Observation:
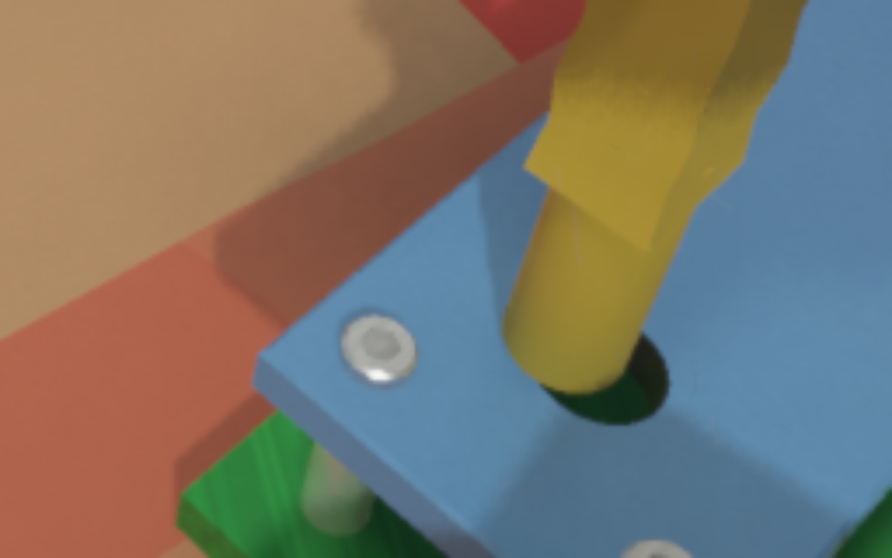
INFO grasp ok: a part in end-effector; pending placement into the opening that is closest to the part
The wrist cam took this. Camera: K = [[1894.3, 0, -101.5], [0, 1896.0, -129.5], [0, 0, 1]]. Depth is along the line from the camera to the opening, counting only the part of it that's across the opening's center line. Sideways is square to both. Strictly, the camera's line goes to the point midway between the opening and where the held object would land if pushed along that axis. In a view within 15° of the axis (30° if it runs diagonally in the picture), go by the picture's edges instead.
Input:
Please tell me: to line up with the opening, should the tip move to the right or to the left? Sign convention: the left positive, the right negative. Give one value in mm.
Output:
-2.5

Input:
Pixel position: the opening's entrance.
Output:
(598, 365)

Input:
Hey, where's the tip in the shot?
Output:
(563, 342)

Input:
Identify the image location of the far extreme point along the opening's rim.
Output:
(617, 319)

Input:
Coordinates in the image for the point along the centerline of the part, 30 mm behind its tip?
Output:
(686, 30)

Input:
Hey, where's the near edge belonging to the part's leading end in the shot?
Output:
(545, 385)

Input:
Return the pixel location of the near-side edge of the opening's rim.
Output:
(579, 413)

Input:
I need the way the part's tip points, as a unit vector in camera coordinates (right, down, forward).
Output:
[0.00, 0.75, 0.67]

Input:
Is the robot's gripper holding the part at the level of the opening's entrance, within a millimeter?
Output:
Yes

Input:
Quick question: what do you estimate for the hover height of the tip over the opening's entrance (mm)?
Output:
0.4 mm

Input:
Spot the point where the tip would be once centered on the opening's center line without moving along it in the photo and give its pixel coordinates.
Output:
(600, 362)

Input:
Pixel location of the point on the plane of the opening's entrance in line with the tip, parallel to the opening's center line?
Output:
(561, 346)

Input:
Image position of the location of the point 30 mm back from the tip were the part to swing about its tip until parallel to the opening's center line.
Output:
(686, 29)
